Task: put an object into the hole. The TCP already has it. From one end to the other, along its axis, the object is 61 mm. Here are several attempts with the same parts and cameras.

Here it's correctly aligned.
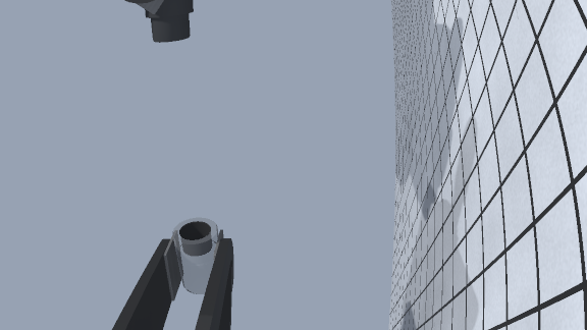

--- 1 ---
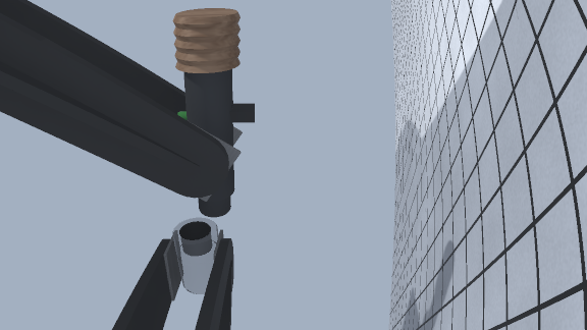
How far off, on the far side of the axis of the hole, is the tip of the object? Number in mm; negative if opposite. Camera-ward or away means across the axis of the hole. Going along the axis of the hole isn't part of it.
-4.9
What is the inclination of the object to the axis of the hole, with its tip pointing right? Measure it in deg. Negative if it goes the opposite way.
-2
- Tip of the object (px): (215, 208)

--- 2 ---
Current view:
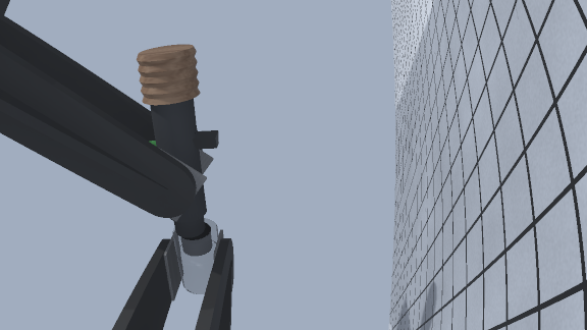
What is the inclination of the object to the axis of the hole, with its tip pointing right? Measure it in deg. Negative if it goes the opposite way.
0
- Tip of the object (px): (190, 229)

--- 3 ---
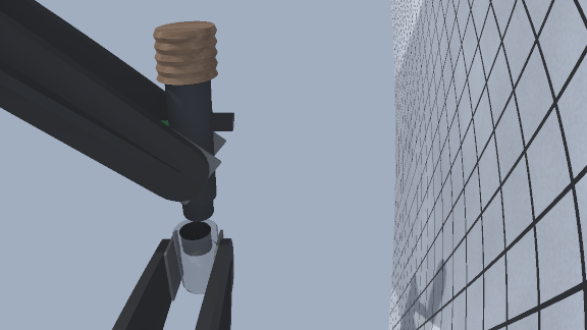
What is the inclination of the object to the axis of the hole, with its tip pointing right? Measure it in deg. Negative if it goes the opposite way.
-2
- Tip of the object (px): (198, 212)
